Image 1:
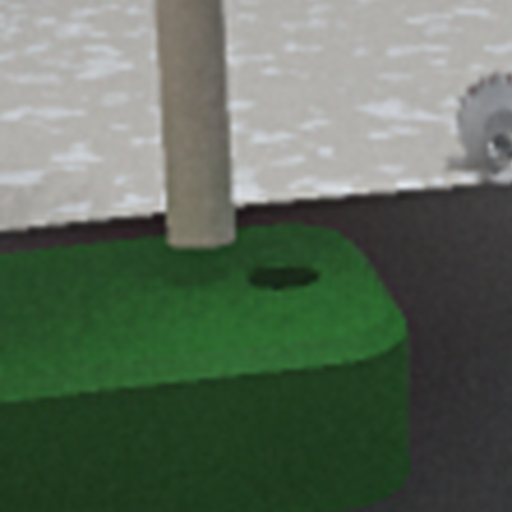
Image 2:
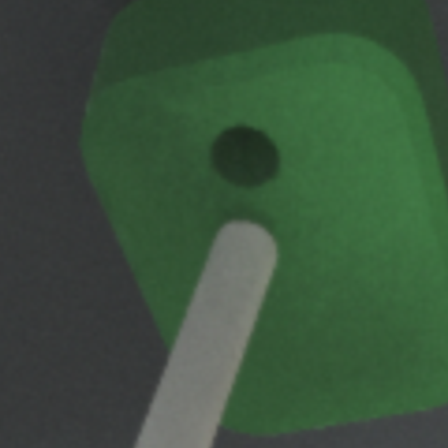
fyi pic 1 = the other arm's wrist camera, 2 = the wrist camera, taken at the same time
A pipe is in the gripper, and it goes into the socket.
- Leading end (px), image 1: (202, 240)
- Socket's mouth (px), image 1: (283, 275)
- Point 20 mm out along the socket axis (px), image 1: (273, 66)
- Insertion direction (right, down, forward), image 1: [0.02, 0.86, 0.52]
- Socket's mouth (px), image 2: (244, 159)
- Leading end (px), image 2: (246, 248)
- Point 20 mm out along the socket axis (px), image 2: (220, 296)
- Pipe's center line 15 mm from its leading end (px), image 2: (208, 351)
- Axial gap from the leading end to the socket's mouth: 3.6 mm
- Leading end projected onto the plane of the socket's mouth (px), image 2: (250, 225)
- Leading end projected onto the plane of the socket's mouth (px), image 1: (204, 276)
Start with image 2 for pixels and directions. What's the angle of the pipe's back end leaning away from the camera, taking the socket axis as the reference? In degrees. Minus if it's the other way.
2.5
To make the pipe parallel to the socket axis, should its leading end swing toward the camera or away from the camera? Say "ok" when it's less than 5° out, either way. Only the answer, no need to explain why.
ok
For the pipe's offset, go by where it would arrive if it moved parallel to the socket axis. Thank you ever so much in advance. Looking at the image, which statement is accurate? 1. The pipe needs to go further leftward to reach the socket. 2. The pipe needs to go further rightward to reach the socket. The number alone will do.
1
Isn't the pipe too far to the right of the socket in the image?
Yes
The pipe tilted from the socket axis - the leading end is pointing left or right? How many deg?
7.3° right
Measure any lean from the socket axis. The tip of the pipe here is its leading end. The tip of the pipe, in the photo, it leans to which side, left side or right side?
right
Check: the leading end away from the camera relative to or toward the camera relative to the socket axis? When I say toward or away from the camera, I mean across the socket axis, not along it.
Away
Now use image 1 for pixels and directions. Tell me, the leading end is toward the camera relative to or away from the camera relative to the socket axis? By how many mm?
0.9 mm away
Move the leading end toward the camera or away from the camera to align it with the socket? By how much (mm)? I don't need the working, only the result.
0.9 mm toward
